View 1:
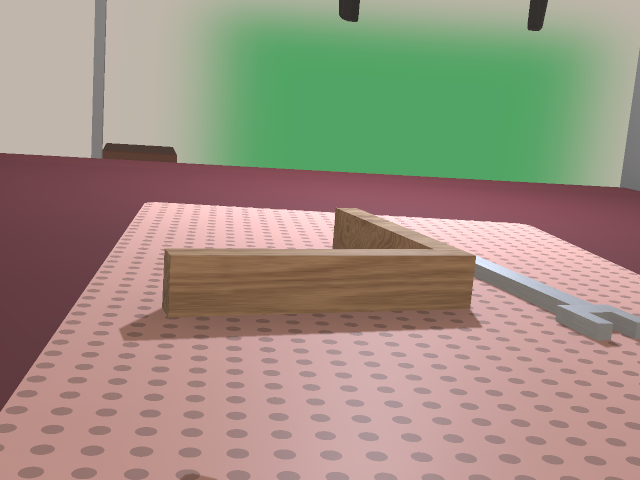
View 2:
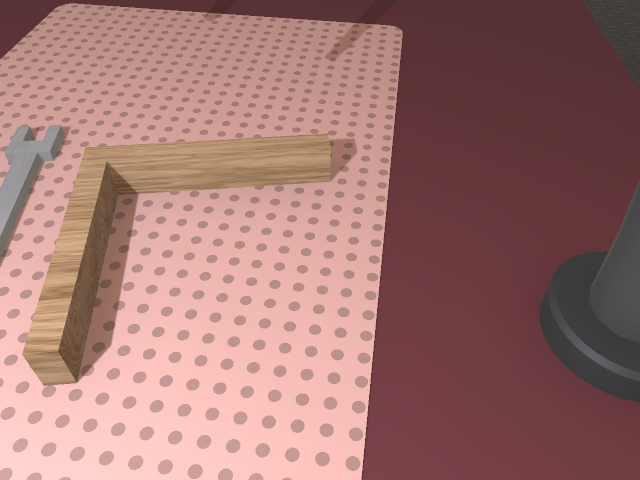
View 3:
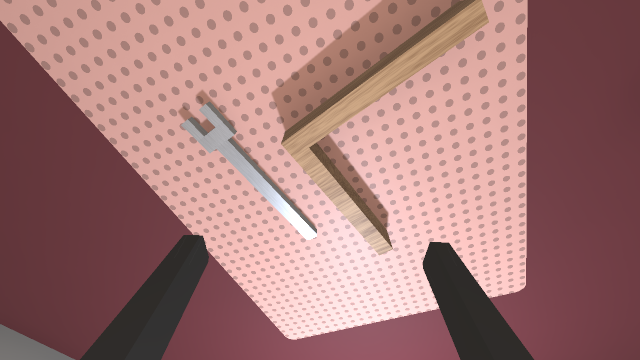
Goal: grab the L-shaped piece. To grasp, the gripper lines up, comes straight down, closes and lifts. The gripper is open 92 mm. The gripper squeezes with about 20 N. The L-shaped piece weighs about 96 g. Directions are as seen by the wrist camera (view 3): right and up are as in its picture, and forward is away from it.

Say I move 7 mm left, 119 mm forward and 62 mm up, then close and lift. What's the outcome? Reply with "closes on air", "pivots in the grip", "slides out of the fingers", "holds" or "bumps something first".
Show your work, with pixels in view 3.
Open fingertips: (259, 141) and (362, 144)
Their height above the table: 17 mm
Way in: clear.
The fingers overlap it by 13 mm from their tips.
Width at the pads: 32 mm
Once gripped, the pads press on it about 20° from head-on.
Weight: about 96 g
Center of mass: (357, 146), 51 mm horizontally from the middle of where it's gripped
The pads can hold that.
Answer: holds

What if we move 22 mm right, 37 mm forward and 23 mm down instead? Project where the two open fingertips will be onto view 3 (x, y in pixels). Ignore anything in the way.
(275, 268) and (437, 273)

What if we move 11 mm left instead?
(179, 246) and (399, 252)
